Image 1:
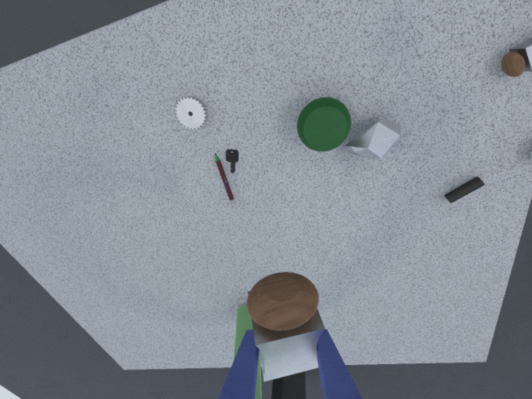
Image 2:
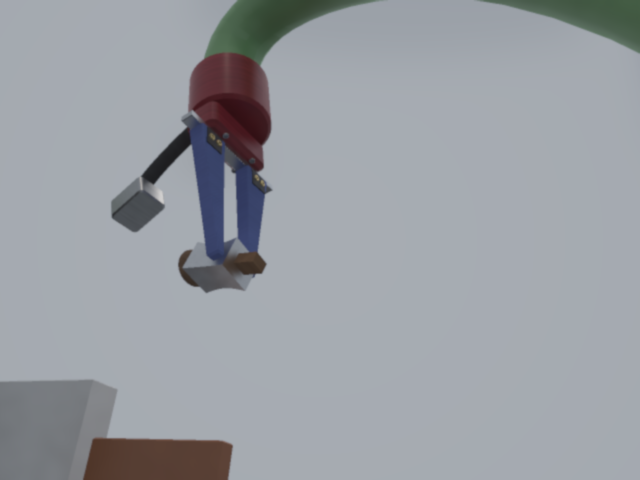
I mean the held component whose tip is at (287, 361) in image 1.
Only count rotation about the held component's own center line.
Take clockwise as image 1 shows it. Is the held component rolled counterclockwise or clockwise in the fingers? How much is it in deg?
Counterclockwise, 12 deg

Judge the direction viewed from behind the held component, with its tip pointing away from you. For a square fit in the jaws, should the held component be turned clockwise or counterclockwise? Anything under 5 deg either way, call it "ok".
Clockwise
